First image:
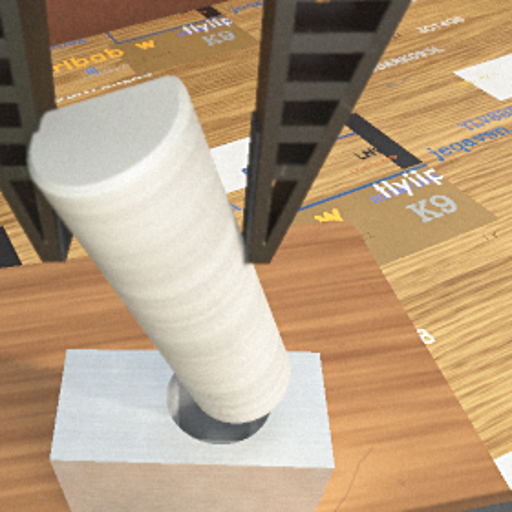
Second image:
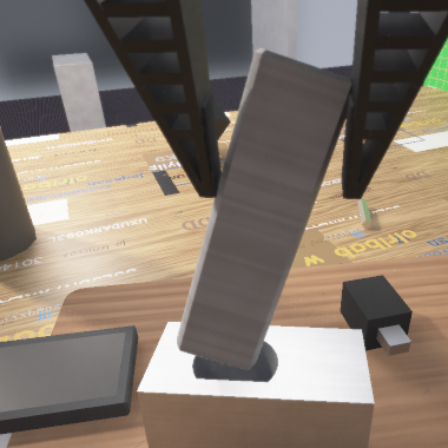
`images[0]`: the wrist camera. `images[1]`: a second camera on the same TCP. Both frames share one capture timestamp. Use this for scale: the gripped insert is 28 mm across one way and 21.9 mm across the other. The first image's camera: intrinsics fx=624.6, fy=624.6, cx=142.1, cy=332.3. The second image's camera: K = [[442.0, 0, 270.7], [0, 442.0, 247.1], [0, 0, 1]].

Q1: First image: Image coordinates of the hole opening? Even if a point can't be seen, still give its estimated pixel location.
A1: (218, 396)
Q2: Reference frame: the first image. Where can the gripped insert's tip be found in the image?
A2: (240, 377)
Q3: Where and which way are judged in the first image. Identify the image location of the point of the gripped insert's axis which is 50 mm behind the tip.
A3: (185, 275)
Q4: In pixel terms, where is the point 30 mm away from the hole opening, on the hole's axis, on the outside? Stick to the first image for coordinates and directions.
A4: (223, 334)
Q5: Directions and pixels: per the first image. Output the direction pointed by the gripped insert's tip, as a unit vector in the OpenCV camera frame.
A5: [0.36, 0.49, 0.80]
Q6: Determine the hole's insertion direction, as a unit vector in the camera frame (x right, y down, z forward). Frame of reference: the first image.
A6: [0.06, 0.59, 0.81]
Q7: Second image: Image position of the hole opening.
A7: (235, 361)
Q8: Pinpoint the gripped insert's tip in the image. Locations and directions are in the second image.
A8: (217, 348)
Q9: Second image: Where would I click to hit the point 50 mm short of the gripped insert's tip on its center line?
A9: (259, 214)
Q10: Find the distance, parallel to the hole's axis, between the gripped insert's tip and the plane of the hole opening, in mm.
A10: 7.4 mm
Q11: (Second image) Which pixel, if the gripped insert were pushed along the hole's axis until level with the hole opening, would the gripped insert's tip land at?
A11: (218, 365)
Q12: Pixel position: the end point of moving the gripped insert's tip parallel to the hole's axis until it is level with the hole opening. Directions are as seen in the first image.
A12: (238, 390)
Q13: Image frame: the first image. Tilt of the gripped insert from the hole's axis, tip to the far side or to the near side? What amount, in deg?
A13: Far side, 7.7 deg
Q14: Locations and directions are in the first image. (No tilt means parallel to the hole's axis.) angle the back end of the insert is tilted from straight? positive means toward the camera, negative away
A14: +7.7°
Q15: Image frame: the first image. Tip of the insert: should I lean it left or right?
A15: Left.
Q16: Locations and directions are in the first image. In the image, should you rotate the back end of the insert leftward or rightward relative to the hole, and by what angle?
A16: Rightward, 16.5°
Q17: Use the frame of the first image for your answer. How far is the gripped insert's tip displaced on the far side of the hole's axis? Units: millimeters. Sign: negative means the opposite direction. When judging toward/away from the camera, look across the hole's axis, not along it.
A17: +2.6
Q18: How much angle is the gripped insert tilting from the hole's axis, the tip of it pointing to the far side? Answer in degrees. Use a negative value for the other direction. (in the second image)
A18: -2.0
